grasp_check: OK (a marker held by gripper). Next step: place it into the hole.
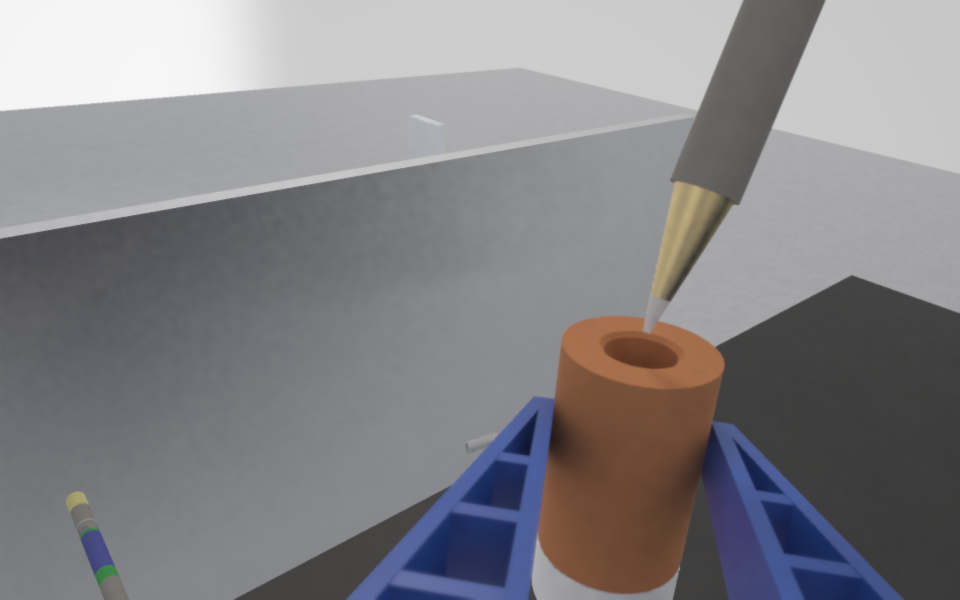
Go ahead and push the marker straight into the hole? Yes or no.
No. Tilt the marker's back end 12.4° to the left and 18.3° nearer to the camera, pivoting on its leading end. Move the marker 0.30 cm further from the camera. Then push it straight in.
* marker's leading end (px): (646, 332)
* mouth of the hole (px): (641, 348)
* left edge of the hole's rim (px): (604, 342)
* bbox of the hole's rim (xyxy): [604, 333, 679, 366]
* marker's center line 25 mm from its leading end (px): (708, 182)
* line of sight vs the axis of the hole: 65.1°
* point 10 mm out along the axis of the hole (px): (651, 292)
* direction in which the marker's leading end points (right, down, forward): [-0.35, 0.93, 0.13]
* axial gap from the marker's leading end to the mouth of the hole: 0.44 cm
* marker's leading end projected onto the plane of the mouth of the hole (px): (642, 356)
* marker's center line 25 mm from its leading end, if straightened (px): (673, 176)
